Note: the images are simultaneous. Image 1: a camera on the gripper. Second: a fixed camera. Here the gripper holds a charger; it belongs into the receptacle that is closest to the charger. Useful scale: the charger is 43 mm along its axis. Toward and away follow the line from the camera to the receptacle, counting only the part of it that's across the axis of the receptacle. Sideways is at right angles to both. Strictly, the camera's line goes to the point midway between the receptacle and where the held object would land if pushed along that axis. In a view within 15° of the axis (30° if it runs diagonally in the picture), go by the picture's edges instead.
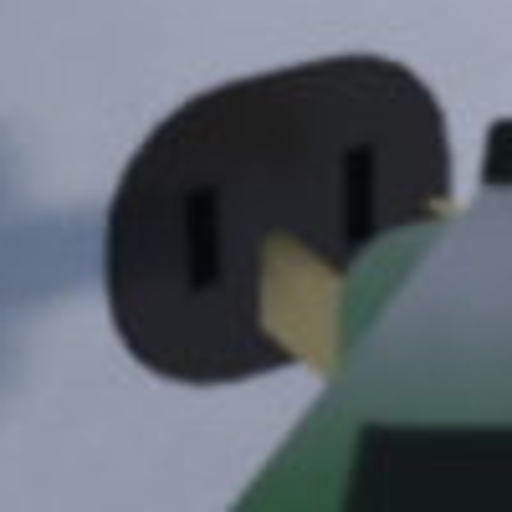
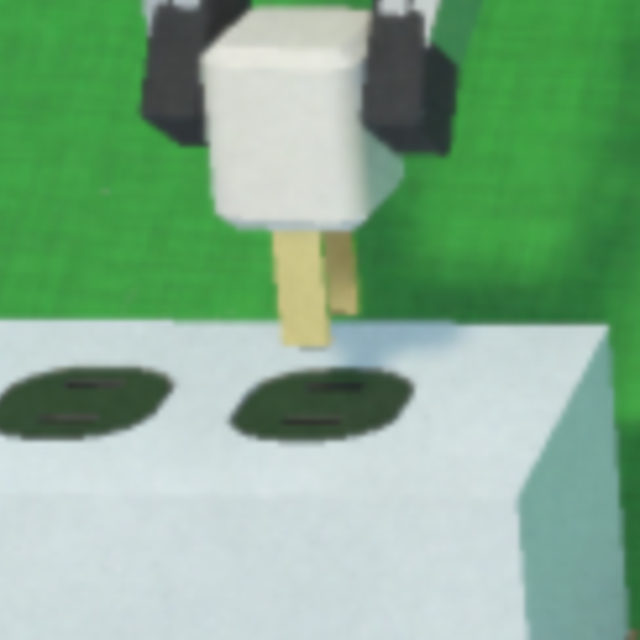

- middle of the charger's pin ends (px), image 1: [351, 259]
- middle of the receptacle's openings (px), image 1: [285, 217]
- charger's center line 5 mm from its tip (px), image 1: [384, 284]
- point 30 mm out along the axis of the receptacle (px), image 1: [482, 375]
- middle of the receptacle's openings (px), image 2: [323, 403]
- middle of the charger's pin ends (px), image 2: [322, 330]
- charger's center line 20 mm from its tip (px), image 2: [310, 190]
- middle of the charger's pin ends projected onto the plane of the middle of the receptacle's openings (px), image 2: [328, 404]
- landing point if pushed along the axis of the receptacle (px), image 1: [286, 207]

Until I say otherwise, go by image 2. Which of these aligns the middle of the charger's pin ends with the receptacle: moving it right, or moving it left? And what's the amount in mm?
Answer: 0.7 mm left

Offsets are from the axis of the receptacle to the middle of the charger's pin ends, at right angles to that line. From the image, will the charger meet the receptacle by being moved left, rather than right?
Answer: Yes

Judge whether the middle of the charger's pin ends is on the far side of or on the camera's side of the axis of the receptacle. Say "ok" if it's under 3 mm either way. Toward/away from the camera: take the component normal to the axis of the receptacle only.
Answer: ok

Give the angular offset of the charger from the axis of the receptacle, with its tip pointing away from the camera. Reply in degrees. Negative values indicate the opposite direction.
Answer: +0.2

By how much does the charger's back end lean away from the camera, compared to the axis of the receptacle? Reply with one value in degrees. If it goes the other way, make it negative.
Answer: -0.2

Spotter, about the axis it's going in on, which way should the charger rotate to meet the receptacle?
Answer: Counterclockwise

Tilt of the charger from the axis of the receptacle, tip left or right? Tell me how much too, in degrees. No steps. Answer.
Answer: 0.2 degrees left

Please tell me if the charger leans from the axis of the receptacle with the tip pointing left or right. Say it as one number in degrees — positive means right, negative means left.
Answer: -0.2
